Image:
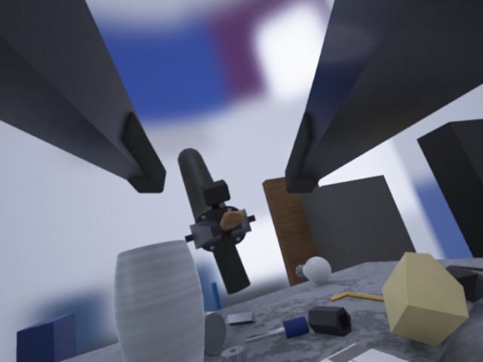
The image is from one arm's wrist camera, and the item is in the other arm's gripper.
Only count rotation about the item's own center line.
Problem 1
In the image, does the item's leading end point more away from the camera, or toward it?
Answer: Toward
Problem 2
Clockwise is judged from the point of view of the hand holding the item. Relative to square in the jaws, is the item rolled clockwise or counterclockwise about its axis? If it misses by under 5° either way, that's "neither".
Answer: Counterclockwise
